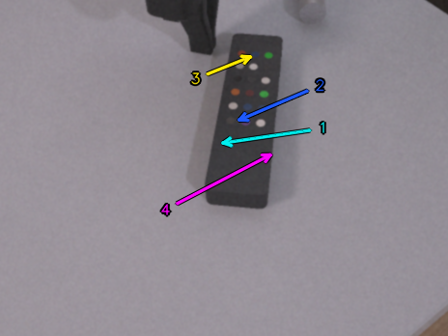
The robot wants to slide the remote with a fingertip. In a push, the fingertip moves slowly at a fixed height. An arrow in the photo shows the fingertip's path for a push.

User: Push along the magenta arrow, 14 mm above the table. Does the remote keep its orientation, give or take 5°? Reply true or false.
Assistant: false
